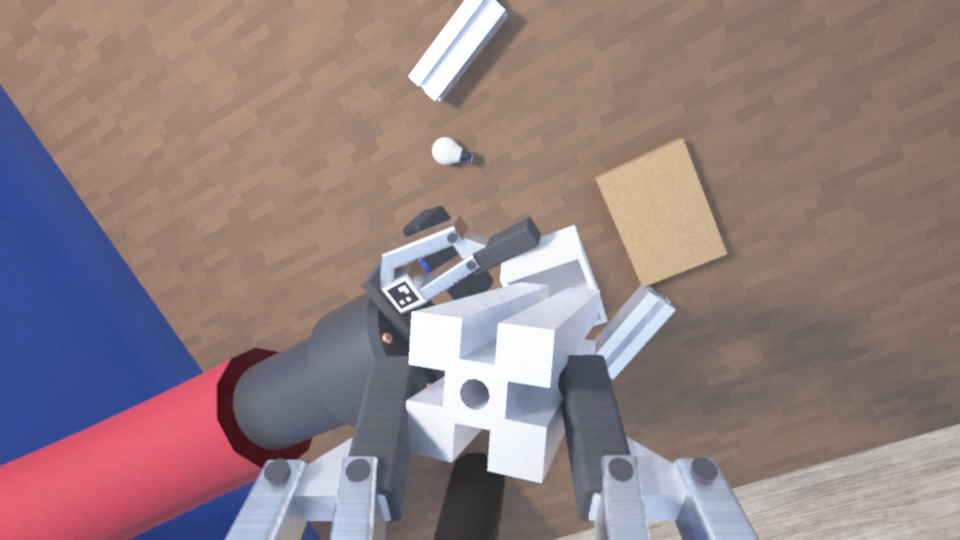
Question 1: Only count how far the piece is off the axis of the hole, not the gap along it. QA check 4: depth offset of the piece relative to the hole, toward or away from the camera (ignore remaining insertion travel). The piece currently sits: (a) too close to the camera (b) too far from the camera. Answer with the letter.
a
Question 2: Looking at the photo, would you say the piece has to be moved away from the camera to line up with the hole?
Yes
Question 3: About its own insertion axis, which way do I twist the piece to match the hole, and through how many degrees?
Counterclockwise, through 23 degrees.
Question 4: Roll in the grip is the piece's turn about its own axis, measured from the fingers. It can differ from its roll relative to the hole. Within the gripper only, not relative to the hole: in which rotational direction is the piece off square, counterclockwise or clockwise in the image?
Clockwise
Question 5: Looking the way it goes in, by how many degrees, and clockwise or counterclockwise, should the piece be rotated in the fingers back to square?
It should be rotated 5° counterclockwise back to square.
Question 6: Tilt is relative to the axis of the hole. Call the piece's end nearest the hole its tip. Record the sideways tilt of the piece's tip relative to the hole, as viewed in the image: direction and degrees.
Right, 11°
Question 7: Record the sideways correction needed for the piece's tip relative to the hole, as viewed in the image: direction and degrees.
Left, 11°
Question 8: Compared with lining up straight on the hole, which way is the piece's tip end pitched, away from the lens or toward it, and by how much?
Away from the lens, 26°
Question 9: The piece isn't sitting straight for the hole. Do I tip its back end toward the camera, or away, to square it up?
Away
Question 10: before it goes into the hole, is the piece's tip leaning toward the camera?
no
